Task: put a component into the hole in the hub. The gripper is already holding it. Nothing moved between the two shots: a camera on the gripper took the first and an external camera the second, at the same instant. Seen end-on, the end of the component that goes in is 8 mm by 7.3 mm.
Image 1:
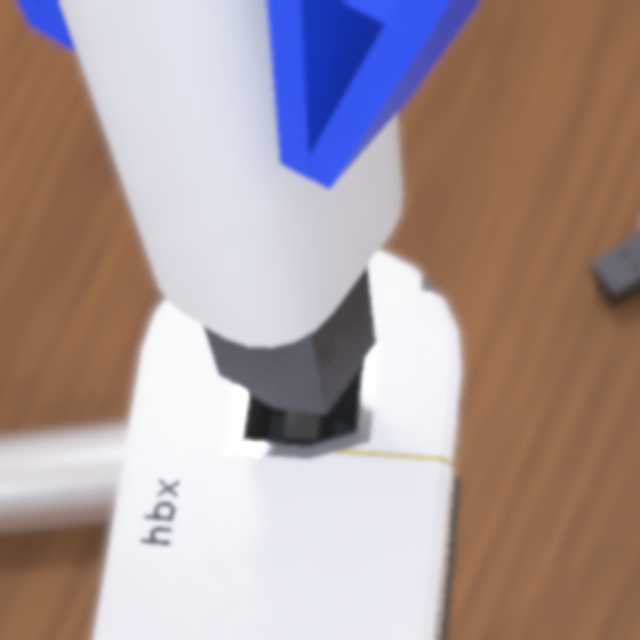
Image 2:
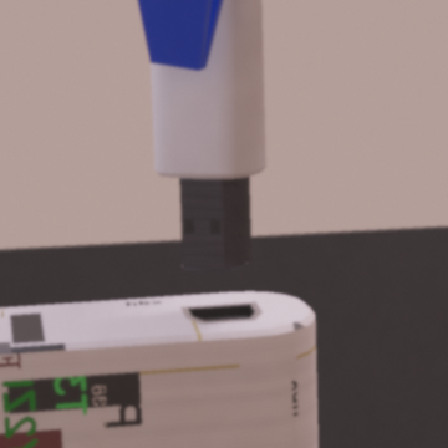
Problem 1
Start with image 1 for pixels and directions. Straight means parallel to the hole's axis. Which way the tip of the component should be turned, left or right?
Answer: It should be turned to the left.
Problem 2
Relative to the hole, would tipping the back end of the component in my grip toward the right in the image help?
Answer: Yes
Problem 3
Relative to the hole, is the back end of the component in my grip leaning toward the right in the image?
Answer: No
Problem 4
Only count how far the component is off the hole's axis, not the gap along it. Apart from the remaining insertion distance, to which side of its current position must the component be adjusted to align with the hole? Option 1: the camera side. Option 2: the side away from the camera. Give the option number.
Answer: 2
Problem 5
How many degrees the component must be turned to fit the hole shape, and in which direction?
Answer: 28° counterclockwise
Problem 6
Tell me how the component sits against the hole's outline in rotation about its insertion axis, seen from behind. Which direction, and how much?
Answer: Clockwise, 28 degrees
